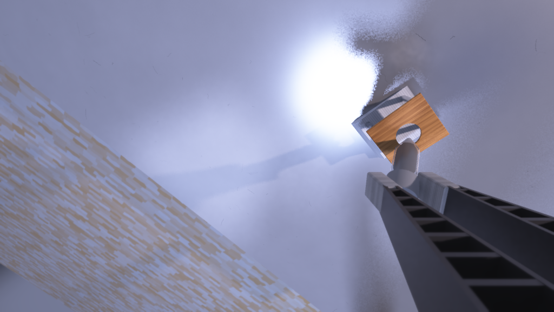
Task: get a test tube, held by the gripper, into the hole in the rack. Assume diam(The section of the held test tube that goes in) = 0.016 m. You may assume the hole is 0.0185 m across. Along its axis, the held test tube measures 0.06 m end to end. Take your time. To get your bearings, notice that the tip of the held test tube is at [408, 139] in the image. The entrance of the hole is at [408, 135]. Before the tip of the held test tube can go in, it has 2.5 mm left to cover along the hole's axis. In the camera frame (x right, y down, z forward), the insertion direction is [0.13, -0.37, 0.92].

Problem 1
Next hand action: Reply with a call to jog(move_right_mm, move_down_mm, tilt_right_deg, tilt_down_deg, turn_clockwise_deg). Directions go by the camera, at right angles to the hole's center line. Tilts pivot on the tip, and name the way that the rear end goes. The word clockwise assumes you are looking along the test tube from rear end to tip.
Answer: jog(0.1, -3.2, 21, -20, 0)
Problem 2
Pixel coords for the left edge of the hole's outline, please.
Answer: [396, 134]
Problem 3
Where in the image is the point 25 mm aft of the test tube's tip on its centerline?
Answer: [405, 160]
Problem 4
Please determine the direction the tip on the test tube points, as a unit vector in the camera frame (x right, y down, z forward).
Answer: [0.46, -0.62, 0.64]
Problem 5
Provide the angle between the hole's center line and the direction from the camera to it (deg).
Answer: 28°
